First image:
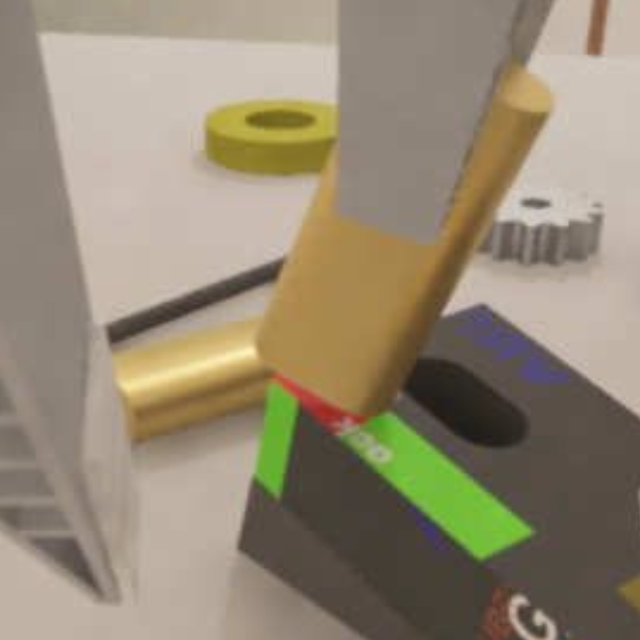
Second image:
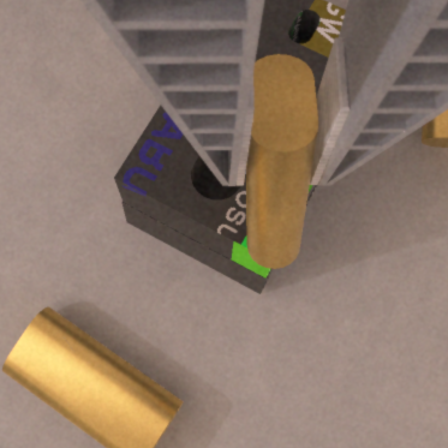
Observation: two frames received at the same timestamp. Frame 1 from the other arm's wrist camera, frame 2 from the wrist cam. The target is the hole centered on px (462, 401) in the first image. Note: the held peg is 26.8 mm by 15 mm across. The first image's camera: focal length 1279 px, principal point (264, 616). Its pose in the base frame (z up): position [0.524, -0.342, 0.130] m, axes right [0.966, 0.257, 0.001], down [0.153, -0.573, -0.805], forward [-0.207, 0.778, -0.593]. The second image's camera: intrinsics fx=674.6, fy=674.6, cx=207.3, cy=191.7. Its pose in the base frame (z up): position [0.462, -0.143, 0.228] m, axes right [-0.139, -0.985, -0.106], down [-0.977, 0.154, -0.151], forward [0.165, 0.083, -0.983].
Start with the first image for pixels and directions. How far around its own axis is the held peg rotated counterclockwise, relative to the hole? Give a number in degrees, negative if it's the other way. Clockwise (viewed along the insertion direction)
+29
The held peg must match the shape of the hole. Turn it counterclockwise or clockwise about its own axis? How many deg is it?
Clockwise, 29°
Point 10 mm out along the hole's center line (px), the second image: (227, 146)
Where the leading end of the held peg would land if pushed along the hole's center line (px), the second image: (270, 231)
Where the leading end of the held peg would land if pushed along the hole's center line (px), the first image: (318, 394)
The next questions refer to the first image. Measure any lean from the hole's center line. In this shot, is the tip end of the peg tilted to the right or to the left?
It's tilted to the left.
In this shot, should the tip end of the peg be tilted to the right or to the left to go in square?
It should be tilted to the right.
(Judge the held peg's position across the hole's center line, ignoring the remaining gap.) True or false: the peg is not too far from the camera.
True
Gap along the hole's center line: 5.2 mm
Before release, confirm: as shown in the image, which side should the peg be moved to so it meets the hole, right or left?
Right
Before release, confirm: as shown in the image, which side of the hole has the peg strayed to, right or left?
Left
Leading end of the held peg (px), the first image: (323, 370)
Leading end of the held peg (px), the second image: (272, 226)
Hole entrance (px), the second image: (226, 159)
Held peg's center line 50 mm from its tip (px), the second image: (280, 120)
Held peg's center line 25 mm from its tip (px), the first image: (381, 250)
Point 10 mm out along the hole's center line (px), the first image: (476, 354)
